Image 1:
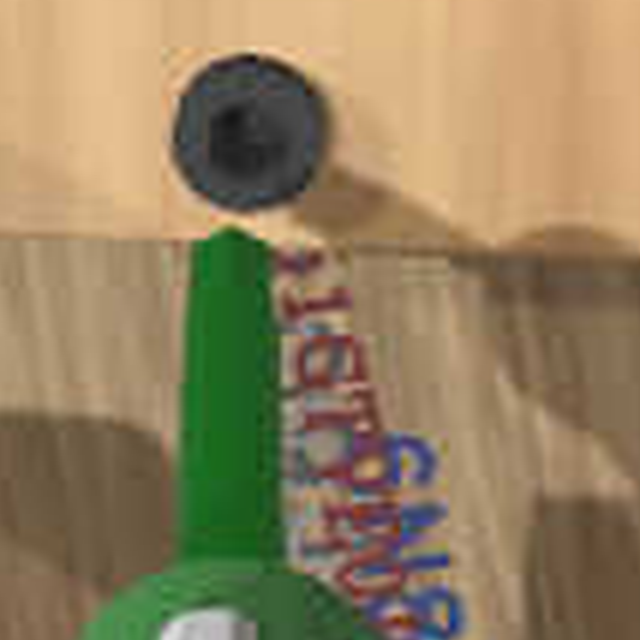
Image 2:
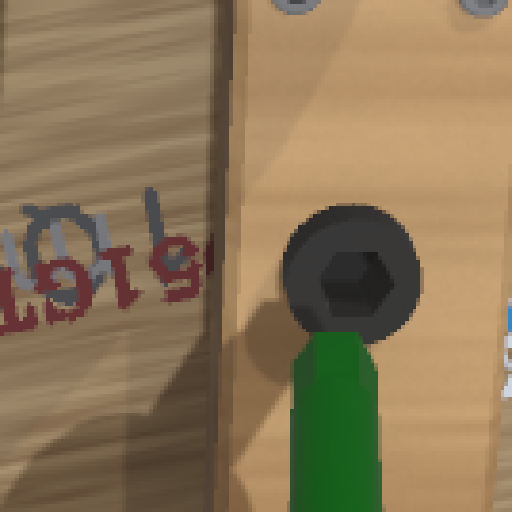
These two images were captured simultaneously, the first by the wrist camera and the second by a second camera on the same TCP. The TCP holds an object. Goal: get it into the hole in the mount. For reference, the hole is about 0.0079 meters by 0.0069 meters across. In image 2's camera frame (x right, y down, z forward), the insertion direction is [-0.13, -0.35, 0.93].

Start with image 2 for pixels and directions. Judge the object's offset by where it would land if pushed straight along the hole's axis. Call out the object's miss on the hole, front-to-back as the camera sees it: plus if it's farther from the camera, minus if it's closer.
-2 mm
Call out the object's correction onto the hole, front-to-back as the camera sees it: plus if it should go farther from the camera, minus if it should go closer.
+2 mm
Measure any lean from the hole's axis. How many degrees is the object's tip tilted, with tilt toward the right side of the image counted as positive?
8°
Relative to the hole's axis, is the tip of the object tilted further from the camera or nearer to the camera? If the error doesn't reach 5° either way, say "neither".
neither
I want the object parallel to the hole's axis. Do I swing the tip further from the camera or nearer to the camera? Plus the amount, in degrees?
1° further
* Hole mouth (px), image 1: (247, 142)
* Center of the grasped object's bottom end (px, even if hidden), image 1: (231, 263)
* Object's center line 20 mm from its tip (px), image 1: (231, 387)
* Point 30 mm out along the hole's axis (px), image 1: (222, 262)
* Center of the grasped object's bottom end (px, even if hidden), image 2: (334, 362)
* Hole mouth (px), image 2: (354, 284)
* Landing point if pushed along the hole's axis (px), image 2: (309, 284)
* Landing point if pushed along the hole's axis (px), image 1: (246, 189)
